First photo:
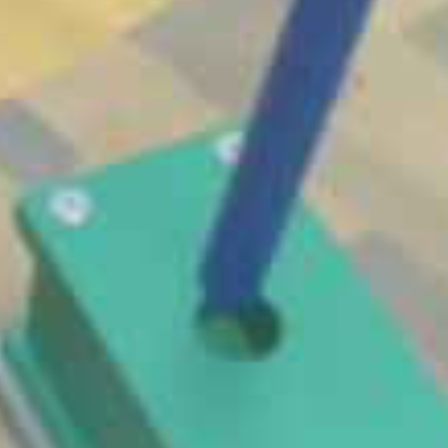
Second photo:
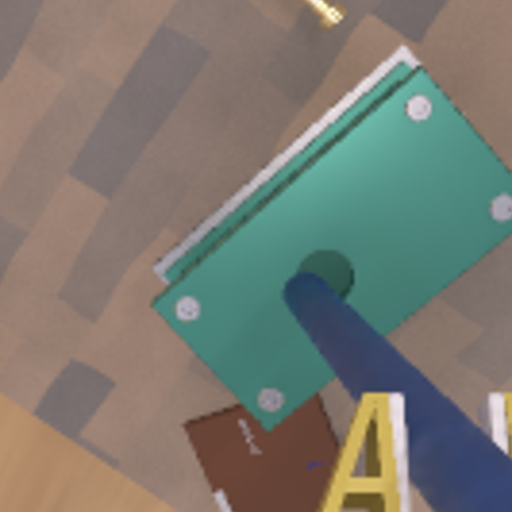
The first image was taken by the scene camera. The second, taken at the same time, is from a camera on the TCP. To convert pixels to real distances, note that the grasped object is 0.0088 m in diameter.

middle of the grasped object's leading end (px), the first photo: [230, 276]
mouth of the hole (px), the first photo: [238, 323]
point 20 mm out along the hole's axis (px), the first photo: [259, 227]
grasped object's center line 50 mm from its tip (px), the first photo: [312, 53]
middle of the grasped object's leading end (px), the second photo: [305, 293]
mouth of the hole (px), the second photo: [325, 277]
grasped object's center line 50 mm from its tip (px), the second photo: [343, 337]
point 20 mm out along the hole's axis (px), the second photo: [329, 300]
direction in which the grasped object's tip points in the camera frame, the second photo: [0.00, -0.20, 0.98]
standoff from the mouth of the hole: 3.8 mm
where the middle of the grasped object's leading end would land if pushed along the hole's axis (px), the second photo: [304, 289]
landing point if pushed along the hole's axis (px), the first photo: [226, 294]
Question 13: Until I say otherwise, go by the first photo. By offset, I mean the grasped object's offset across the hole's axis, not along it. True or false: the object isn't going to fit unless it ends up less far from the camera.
True
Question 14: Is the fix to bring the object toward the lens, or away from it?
Toward the lens, 4.2 mm.
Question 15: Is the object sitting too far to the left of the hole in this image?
Yes
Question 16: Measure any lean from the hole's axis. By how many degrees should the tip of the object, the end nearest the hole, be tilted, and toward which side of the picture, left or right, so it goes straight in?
4.6° to the right
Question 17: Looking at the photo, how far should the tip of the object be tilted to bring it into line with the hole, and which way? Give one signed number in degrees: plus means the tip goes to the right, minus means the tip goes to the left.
4.6°
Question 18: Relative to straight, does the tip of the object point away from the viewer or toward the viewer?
away
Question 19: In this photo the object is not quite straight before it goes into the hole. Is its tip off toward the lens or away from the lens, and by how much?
Away from the lens, 5.6°
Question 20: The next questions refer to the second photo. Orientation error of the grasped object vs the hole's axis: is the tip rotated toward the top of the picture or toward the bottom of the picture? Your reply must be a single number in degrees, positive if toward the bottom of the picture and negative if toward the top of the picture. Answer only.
4.9
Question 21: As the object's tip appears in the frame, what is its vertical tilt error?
Tip tilted down
